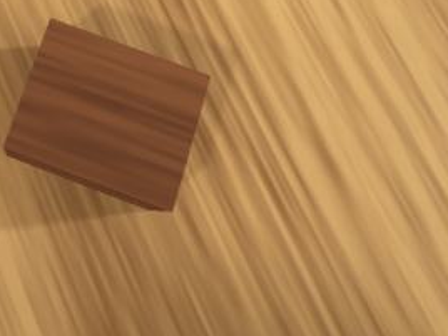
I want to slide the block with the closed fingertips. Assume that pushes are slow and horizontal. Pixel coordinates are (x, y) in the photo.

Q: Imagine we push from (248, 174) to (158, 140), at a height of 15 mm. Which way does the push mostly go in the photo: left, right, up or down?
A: left

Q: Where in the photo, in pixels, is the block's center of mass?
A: (102, 118)

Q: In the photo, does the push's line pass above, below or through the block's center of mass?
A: Through it

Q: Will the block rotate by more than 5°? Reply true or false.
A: false
